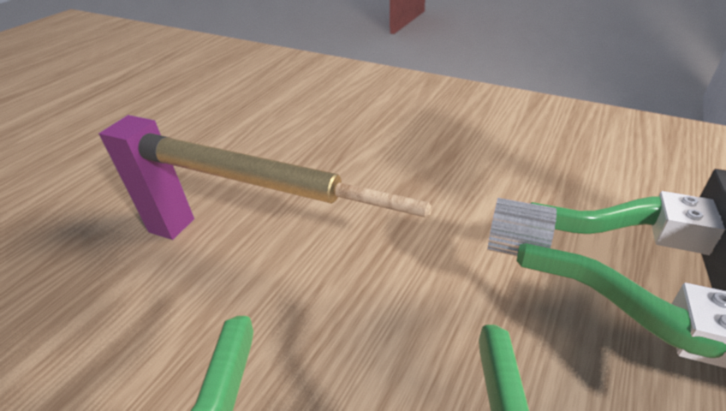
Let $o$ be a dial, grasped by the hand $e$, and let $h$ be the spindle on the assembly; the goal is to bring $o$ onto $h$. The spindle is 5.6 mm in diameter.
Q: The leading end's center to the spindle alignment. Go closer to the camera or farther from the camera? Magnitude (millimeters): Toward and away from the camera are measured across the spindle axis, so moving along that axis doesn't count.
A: 6.1 mm closer
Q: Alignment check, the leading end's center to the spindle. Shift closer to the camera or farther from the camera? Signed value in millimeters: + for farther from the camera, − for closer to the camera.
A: -6.1
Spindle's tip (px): [430, 210]
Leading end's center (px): [492, 223]
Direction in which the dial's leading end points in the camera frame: [-0.93, -0.19, 0.30]
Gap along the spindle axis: 21.6 mm
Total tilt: 2°
